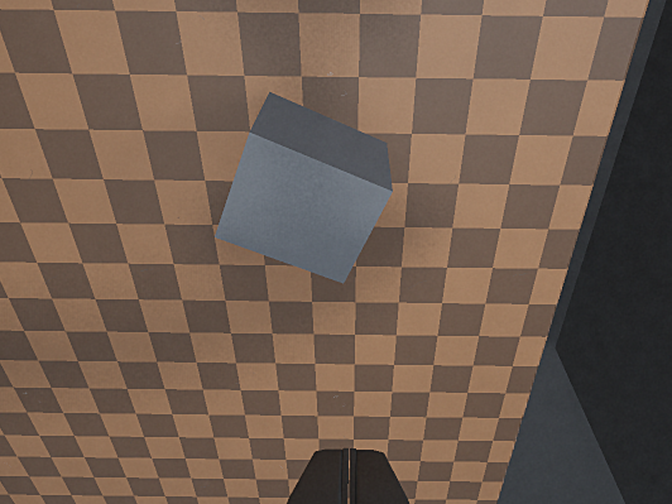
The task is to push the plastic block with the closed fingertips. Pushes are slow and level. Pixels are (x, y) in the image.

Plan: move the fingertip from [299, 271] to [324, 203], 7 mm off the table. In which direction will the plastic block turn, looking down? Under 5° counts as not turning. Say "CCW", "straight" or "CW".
CCW

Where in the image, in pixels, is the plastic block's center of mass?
[306, 186]

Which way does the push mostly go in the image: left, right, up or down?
up
